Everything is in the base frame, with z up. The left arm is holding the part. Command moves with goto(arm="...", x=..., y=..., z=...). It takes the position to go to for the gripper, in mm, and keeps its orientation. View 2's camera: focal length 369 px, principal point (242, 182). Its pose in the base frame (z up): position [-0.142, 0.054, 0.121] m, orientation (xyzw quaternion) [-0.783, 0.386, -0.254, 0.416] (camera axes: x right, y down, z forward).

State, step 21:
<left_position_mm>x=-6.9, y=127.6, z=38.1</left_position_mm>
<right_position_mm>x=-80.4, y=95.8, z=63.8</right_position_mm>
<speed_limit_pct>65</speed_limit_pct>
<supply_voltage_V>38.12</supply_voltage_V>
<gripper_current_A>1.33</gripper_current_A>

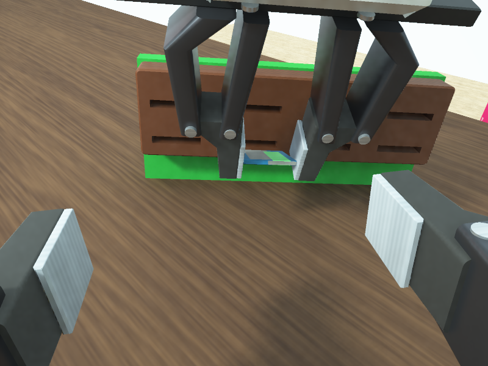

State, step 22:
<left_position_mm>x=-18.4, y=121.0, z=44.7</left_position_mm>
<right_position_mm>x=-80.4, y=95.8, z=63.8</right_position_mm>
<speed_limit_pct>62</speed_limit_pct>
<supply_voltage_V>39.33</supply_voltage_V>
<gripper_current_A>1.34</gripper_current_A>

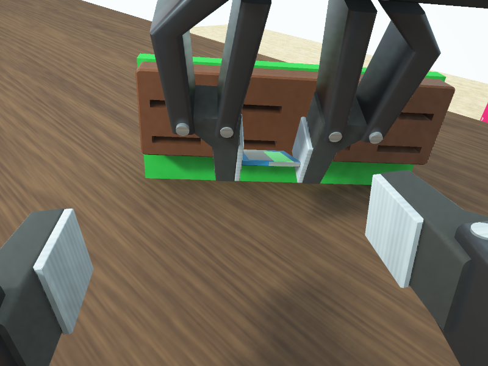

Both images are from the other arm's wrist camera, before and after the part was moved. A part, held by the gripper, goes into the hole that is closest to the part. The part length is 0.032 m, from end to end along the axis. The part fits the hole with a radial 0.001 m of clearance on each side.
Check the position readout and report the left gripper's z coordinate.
44.7
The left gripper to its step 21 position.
goto(arm="left", x=-6.9, y=127.6, z=38.1)
